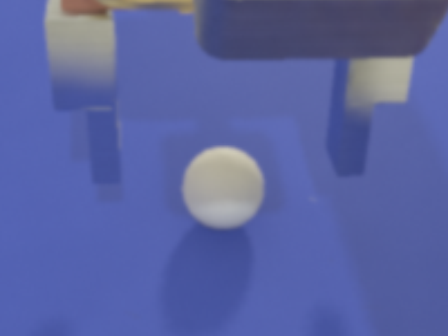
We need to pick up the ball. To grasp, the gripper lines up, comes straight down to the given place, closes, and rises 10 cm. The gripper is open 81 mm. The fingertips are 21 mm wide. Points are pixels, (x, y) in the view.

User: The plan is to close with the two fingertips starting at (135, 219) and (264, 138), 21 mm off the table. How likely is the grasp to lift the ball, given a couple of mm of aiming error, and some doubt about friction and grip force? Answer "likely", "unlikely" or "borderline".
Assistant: borderline
